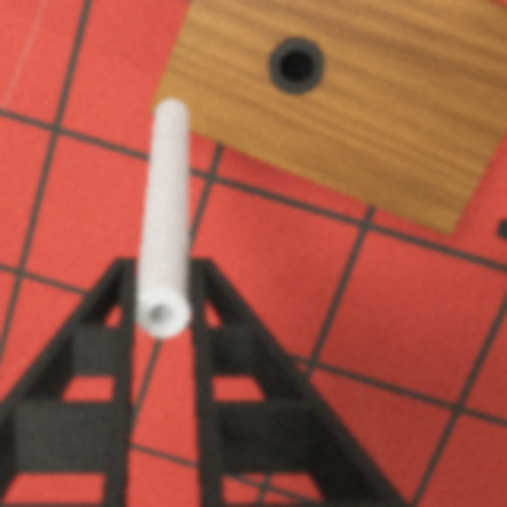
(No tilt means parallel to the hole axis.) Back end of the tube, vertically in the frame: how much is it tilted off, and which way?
3°, down
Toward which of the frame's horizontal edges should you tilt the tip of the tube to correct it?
Toward the bottom edge
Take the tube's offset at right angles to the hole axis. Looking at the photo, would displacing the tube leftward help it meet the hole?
No
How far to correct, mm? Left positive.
-29.2 mm
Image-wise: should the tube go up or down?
Up
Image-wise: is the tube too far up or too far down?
Too far down
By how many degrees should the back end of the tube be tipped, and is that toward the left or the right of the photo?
5°, toward the left.
